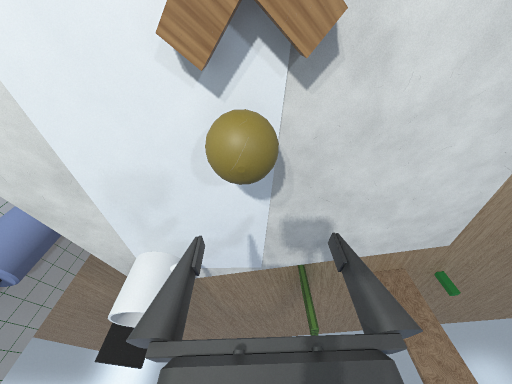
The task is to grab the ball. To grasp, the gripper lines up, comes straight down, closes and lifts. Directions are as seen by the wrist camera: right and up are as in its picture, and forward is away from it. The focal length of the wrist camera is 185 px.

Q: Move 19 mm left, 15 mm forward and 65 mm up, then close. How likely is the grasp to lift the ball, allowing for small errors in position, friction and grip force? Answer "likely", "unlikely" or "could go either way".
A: likely

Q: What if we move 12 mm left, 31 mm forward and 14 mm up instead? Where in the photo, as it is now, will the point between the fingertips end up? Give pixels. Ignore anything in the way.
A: (251, 214)

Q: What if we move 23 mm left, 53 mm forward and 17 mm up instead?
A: (241, 209)

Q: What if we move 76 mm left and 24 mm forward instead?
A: (175, 231)

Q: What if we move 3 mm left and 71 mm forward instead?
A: (260, 222)
